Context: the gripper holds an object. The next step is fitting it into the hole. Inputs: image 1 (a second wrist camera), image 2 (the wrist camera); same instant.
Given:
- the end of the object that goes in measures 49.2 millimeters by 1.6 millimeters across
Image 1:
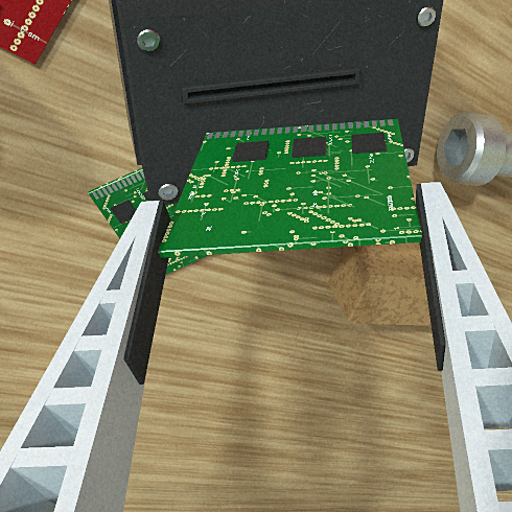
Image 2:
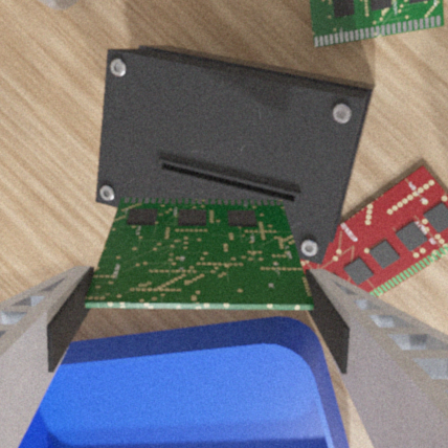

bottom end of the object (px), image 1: (301, 128)
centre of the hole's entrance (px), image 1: (275, 86)
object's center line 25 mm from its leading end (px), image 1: (296, 173)
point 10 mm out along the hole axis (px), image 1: (285, 102)
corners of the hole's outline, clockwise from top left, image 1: (188, 92), (355, 74), (355, 80), (189, 99)
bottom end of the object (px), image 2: (201, 200)
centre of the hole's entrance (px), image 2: (225, 181)
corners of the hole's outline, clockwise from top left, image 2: (162, 162), (294, 195), (293, 201), (161, 168)
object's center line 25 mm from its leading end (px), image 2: (201, 240)
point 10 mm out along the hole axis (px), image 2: (216, 188)
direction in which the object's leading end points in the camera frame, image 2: [-0.02, -0.44, 0.90]
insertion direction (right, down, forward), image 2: [0.31, -0.29, 0.91]
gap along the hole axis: 25.2 mm
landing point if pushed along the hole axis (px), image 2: (226, 181)
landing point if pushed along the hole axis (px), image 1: (274, 86)
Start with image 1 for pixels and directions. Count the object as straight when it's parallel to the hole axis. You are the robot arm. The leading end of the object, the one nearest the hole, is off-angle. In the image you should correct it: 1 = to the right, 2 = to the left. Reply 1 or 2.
2
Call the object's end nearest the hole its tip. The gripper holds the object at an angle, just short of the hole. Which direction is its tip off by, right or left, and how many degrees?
Right, 20 degrees
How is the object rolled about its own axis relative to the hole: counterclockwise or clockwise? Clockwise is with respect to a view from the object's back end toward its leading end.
counterclockwise
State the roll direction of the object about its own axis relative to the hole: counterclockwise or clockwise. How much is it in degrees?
7° counterclockwise
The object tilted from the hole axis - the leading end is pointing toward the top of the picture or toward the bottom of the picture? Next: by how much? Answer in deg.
6° down
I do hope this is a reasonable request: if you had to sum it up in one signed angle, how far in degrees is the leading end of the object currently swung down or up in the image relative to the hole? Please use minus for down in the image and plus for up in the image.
-6°
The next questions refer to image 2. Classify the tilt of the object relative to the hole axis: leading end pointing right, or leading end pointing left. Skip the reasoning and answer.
left
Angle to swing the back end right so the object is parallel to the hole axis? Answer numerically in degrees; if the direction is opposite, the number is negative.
-19
